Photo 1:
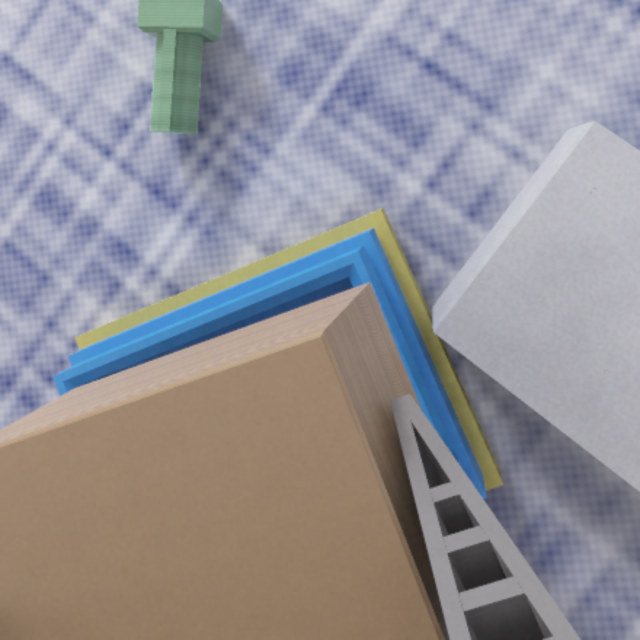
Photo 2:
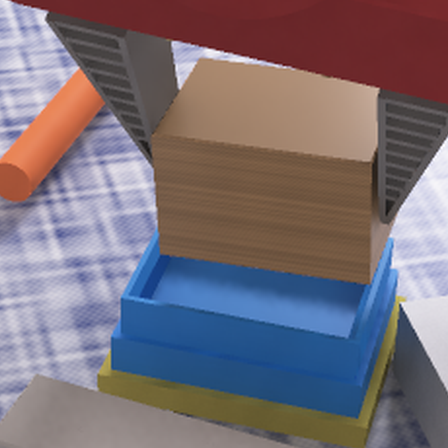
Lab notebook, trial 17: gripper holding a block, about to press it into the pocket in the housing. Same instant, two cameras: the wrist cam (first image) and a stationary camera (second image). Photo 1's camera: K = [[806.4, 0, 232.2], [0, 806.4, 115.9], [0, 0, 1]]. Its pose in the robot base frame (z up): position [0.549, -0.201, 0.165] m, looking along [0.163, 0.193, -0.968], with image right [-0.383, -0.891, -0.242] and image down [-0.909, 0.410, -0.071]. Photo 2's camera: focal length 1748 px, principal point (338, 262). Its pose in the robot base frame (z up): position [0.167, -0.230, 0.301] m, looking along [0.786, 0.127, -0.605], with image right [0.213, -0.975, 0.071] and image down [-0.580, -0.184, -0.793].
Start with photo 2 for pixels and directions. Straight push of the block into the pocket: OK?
No. Tilt the block's tail end 4.1° right, pivoting on its leading end. Shift the block 0.5 cm left and 0.1 cm away from the camera. Then guide it straight in.
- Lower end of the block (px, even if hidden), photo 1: (258, 455)
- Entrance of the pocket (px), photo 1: (249, 442)
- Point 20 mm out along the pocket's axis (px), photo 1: (219, 484)
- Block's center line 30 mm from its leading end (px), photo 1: (189, 544)
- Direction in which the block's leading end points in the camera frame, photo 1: [0.31, 0.04, 0.95]
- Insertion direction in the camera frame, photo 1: [0.24, 0.07, 0.97]
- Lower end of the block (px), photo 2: (284, 227)
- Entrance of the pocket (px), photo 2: (261, 267)
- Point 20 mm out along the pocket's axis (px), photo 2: (265, 204)
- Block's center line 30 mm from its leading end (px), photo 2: (281, 127)
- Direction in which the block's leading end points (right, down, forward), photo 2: [0.00, 0.81, 0.59]
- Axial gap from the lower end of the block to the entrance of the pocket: 1.4 cm
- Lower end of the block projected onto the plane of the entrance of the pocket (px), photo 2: (281, 269)
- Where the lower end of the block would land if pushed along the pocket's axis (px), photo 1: (274, 429)
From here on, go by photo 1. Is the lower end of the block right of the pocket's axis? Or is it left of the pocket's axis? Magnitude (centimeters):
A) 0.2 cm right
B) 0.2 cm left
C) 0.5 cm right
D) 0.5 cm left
C
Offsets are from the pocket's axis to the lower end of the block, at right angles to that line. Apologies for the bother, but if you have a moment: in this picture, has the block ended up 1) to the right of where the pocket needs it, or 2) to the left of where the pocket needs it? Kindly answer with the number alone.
1
